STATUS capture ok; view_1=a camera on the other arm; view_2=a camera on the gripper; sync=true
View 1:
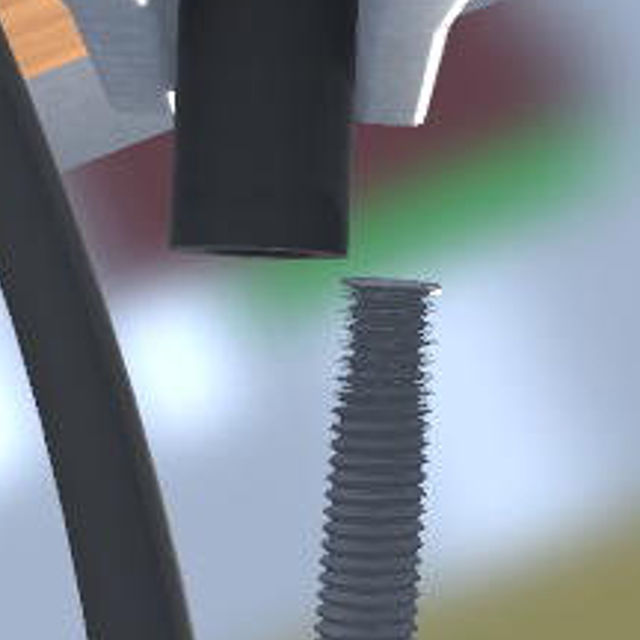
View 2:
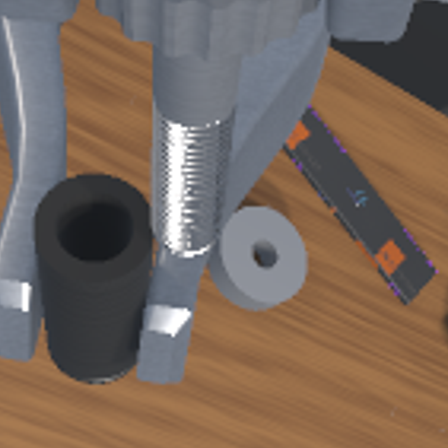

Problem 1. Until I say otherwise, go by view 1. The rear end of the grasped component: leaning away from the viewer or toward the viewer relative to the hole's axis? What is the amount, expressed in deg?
0 degrees
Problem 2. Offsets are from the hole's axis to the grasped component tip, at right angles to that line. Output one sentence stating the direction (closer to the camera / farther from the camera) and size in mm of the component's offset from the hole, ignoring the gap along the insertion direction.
The component is 1.1 mm closer to the camera.
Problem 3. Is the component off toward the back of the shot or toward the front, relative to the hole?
Toward the front
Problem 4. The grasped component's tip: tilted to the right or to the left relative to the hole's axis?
right
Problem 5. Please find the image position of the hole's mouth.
[259, 253]
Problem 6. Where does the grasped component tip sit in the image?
[391, 280]
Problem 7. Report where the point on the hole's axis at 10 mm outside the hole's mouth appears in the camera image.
[253, 382]
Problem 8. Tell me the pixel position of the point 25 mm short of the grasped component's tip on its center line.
[367, 606]
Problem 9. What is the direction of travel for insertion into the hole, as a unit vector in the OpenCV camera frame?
[0.04, -1.00, 0.00]
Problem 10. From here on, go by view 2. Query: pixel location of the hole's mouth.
[94, 226]
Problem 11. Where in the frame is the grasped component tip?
[185, 226]
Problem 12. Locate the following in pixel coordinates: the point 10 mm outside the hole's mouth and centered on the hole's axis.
[93, 186]
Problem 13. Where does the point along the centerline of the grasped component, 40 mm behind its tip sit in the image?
[200, 16]
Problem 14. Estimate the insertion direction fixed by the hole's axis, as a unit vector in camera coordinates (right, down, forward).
[-0.14, 0.39, 0.91]
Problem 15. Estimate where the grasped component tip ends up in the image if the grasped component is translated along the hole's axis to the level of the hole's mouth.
[184, 232]
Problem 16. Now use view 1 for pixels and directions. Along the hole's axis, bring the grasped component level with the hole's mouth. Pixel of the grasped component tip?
[392, 257]
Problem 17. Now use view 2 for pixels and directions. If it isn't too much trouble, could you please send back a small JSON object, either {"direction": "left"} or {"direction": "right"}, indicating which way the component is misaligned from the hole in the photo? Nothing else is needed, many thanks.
{"direction": "right"}
